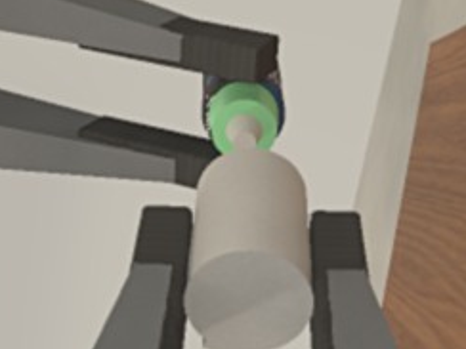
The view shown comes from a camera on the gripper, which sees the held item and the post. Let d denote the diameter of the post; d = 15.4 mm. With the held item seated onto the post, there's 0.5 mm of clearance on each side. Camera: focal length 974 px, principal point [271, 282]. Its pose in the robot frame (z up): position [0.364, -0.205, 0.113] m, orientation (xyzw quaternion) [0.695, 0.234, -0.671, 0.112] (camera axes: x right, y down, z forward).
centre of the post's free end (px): [245, 142]
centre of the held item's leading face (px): [251, 196]
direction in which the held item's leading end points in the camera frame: [0.00, -0.58, 0.81]
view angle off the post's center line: 21°
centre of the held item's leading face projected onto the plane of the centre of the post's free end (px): [248, 135]
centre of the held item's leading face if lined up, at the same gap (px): [247, 203]
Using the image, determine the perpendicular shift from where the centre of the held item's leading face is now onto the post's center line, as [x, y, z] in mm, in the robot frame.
[0.0, -1.6, 0.5]
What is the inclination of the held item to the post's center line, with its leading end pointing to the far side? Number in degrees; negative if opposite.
-7
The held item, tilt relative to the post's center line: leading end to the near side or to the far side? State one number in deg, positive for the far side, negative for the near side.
-7
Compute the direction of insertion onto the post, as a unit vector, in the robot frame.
[-1.00, 0.00, 0.05]
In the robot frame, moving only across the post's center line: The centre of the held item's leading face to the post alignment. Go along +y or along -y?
-y
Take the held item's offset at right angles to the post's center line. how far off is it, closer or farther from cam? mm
closer, 1.5 mm
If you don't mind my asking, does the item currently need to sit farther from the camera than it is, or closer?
farther
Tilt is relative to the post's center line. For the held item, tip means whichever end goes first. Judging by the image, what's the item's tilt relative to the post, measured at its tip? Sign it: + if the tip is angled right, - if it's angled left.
3°
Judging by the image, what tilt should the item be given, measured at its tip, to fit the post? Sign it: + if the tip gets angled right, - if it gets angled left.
-3°
